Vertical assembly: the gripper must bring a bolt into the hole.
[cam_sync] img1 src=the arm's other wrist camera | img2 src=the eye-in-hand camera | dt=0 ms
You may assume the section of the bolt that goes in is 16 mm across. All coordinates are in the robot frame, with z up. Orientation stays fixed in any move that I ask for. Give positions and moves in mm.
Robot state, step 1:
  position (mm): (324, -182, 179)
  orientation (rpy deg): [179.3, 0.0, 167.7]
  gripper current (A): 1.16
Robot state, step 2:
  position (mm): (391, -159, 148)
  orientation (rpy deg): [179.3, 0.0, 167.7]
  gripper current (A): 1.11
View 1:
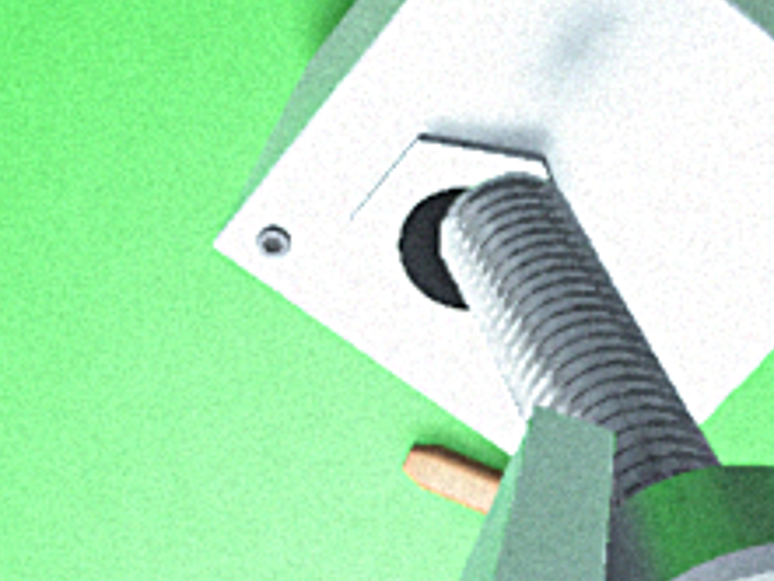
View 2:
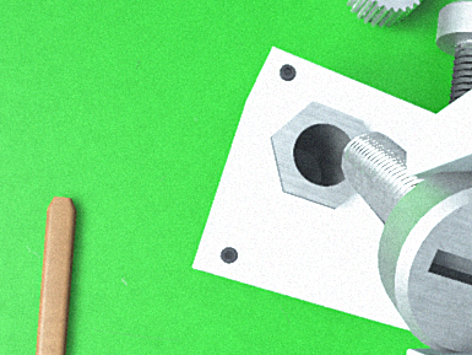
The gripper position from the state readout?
(391, -159, 148)

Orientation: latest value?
[179.3, 0.0, 167.7]

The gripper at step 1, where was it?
(324, -182, 179)
